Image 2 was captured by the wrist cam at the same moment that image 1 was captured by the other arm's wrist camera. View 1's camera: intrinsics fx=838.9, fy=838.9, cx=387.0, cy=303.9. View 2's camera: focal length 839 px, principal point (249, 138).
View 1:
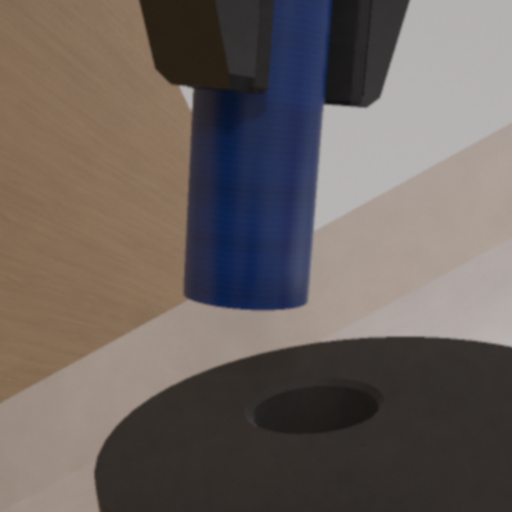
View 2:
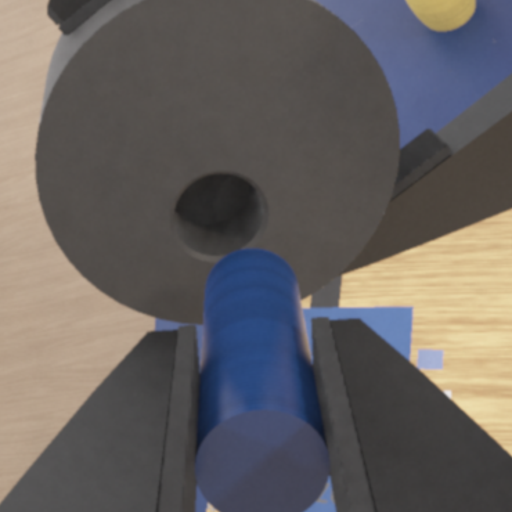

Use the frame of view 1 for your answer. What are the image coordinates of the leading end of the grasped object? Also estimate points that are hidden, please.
(246, 296)

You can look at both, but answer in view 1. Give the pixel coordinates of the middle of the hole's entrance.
(314, 403)

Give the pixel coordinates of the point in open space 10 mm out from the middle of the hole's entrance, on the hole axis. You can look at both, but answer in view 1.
(307, 315)

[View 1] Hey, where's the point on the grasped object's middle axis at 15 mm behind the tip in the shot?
(255, 152)

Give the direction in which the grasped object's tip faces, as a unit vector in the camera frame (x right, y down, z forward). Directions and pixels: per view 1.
[-0.10, 0.98, 0.20]

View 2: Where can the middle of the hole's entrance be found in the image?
(219, 217)

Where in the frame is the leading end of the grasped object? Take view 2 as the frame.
(251, 291)

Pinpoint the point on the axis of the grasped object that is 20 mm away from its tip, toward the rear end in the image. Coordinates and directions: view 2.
(256, 368)

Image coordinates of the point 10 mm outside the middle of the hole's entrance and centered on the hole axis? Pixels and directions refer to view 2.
(230, 247)

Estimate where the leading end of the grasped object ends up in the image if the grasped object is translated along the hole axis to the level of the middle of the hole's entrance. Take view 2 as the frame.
(237, 251)

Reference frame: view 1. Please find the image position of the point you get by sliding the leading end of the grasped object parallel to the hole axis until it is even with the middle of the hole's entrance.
(257, 401)

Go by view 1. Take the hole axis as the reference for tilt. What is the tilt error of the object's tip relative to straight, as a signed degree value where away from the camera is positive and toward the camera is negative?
-4°

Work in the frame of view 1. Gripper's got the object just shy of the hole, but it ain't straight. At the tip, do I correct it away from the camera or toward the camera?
Away

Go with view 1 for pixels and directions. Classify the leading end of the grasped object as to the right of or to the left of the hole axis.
left

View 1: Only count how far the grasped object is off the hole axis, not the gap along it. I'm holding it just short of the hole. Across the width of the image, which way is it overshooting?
To the left.

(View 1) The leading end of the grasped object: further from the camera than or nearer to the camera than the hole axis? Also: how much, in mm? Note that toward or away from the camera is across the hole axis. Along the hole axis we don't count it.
2.2 mm further

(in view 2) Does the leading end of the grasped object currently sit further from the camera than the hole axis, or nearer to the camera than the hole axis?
further

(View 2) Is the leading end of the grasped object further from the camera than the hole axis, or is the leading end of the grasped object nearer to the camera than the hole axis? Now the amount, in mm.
6.5 mm further
